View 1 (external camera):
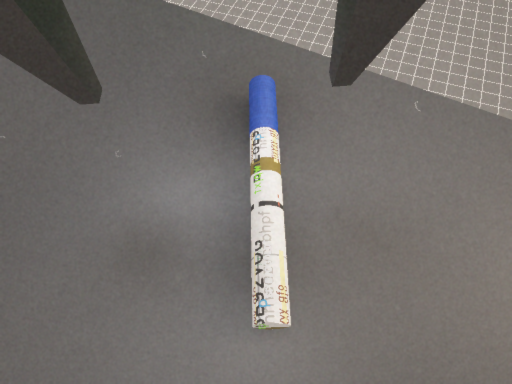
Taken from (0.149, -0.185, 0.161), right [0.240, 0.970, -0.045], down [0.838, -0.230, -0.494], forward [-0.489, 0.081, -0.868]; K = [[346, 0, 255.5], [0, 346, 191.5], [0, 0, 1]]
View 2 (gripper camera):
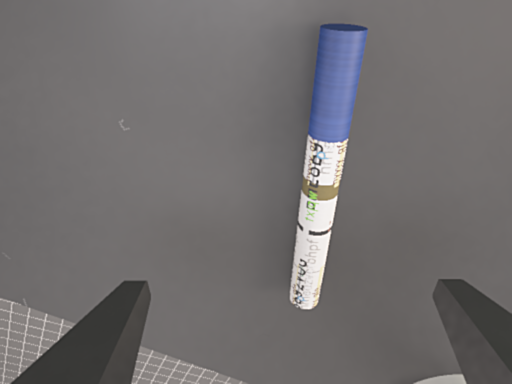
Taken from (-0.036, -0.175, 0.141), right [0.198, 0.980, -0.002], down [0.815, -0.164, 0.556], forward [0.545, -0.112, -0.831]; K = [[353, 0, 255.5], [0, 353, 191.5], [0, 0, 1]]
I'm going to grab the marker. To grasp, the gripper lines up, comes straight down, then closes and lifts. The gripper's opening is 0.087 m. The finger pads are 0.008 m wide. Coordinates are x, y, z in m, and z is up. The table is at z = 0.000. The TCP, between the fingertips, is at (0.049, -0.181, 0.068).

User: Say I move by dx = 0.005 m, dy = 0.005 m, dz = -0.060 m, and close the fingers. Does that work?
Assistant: Yes

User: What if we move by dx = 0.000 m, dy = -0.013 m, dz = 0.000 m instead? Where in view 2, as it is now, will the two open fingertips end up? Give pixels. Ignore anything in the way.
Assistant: (108, 293) and (390, 292)

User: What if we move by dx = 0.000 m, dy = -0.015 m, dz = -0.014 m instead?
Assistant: (116, 262) and (371, 261)
